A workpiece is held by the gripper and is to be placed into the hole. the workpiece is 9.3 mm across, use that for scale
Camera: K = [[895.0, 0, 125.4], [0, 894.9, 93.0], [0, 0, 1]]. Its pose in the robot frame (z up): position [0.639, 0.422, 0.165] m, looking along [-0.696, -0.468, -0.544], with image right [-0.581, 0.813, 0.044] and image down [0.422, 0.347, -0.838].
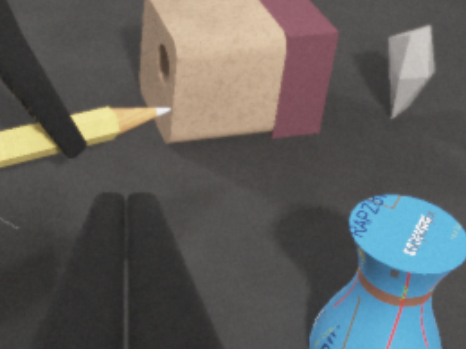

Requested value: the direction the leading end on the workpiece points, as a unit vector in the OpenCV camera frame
[0.84, -0.19, 0.50]
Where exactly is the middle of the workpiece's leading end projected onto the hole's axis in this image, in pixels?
[157, 65]
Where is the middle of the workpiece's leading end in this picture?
[169, 109]
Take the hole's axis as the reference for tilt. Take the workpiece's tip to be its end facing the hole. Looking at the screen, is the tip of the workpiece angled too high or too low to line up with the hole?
Too high
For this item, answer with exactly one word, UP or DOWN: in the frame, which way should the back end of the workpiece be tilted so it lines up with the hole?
UP
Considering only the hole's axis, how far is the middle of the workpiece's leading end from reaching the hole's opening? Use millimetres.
1.9 mm
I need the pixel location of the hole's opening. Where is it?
[163, 64]
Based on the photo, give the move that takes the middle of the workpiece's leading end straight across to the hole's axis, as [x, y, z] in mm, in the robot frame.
[-9.1, -10.8, 6.7]
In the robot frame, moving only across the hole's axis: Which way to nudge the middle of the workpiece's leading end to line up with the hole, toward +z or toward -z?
+z
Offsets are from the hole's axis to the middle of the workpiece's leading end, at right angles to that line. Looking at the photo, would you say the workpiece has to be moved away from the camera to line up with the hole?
Yes
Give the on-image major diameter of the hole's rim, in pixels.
41 px
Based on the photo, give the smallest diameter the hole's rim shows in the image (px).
11 px
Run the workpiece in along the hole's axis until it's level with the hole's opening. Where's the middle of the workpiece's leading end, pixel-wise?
[175, 108]
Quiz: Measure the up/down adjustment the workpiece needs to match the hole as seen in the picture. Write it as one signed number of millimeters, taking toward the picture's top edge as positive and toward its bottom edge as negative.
+13.4 mm
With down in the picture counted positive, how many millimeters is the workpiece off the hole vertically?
13.4 mm
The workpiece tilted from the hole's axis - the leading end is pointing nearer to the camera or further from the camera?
Further
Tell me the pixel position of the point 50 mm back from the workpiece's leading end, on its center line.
[16, 145]
